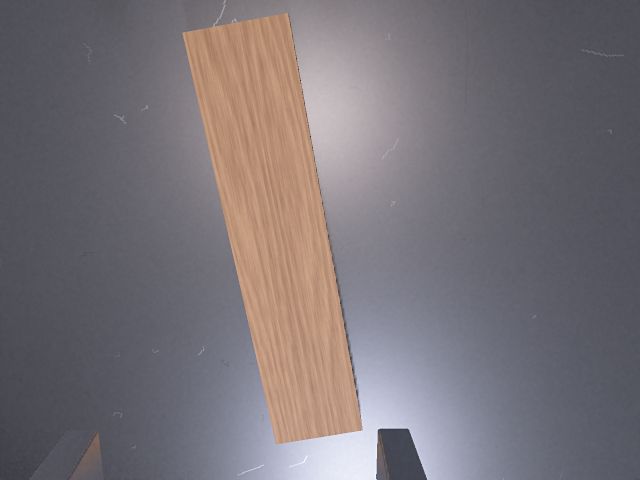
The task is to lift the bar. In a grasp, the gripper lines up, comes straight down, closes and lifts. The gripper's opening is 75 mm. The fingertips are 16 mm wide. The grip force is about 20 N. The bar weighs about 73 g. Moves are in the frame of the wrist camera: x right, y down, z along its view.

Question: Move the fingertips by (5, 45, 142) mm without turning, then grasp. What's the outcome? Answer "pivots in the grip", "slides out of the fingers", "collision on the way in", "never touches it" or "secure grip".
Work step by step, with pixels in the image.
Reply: Open fingertips: (214, 441) and (360, 440)
Their height above the table: 6 mm
Way in: clear.
The fingers overlap it by 8 mm from their tips.
They meet a corner or a slope.
That's too steep for friction to hold.
Answer: slides out of the fingers

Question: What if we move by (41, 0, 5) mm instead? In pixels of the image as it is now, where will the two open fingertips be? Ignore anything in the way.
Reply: (255, 449) and (520, 447)

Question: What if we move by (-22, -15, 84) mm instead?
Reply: (123, 345) and (304, 344)

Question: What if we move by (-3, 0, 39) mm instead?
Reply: (134, 413) and (355, 412)
